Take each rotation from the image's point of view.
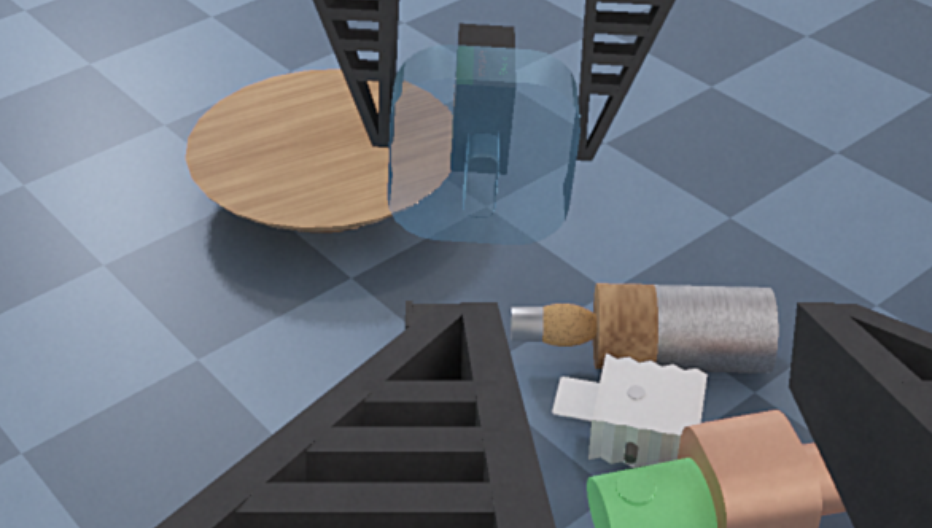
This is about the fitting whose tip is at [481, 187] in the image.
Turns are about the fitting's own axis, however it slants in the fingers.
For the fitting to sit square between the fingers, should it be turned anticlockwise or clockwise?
anticlockwise
